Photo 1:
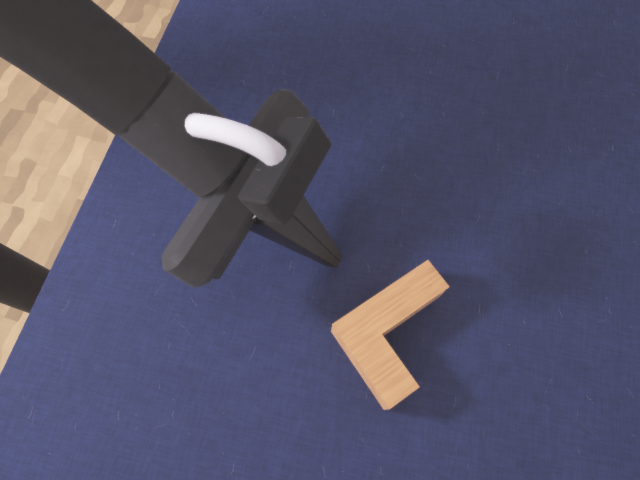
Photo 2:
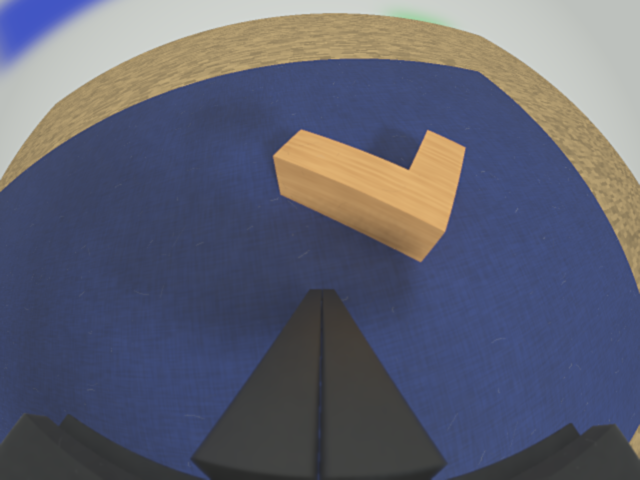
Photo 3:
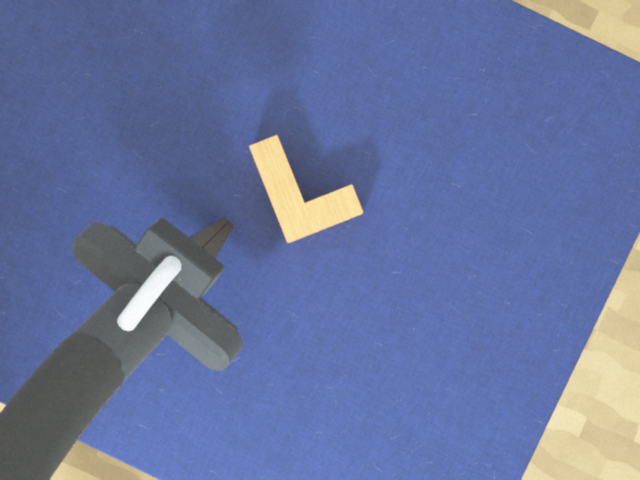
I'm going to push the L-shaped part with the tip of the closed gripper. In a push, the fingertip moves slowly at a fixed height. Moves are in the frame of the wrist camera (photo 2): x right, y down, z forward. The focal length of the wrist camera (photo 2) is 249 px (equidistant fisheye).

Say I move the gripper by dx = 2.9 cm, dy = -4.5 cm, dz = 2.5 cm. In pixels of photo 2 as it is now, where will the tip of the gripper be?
[375, 207]

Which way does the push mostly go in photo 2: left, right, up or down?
up

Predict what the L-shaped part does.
It slides along with almost no turn.
